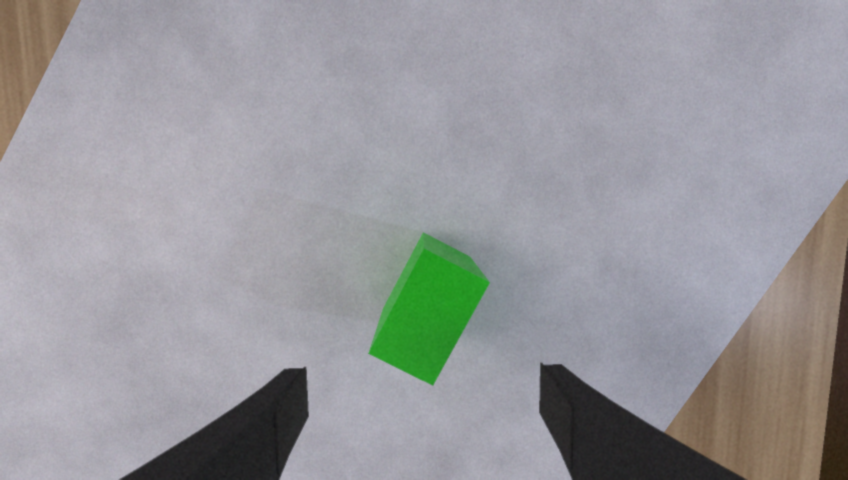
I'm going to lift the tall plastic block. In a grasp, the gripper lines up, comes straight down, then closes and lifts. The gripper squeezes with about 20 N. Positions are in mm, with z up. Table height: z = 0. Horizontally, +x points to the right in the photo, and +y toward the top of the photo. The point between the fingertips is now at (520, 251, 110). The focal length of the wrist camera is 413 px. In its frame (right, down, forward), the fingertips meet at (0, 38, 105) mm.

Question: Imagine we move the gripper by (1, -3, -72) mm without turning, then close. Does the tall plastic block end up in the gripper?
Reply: Yes.

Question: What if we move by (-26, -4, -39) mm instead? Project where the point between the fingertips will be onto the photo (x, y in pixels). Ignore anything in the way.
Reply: (349, 348)
